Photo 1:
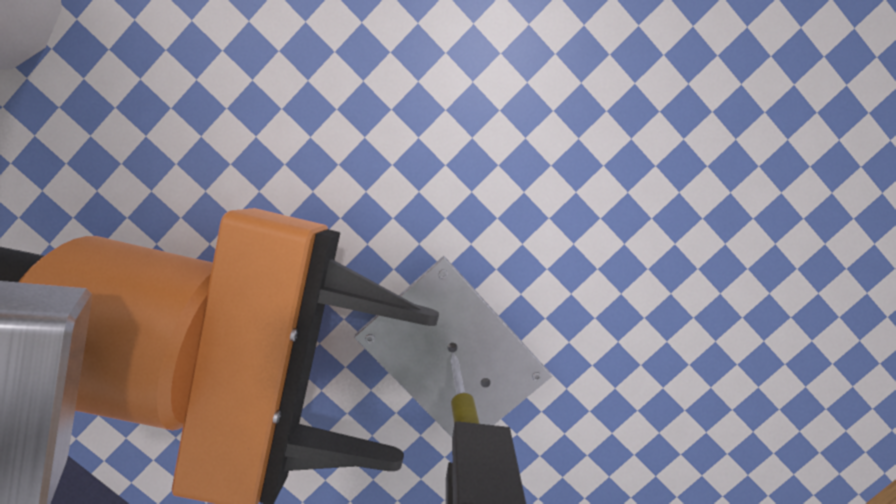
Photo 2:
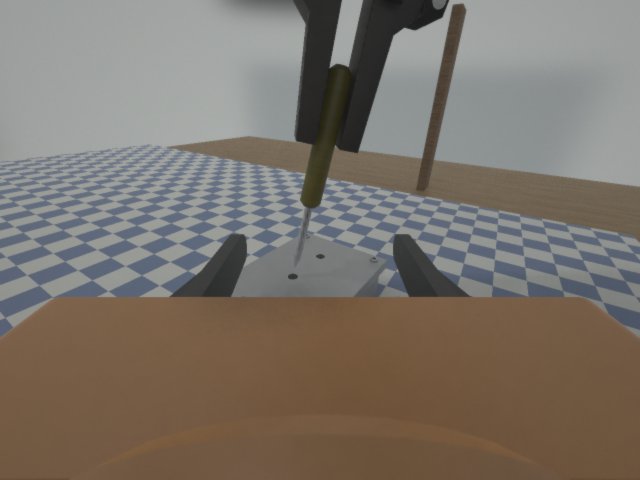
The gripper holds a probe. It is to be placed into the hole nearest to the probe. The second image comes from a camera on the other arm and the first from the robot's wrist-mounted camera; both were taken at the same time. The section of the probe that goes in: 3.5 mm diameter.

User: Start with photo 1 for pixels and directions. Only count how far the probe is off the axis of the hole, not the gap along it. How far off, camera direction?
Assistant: 1 mm too far from the camera.

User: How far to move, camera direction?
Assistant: 1 mm toward the camera.

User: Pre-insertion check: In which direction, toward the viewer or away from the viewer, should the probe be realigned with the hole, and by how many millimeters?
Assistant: Toward the viewer, 1 mm

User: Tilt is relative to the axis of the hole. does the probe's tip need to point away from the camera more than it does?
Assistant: yes

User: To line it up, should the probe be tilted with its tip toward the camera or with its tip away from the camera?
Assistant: Tilt it 14° with its tip away from the camera.

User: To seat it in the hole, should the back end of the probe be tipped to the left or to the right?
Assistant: left

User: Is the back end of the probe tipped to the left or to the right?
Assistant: right

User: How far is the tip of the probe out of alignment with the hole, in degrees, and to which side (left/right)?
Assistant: 3 degrees, left
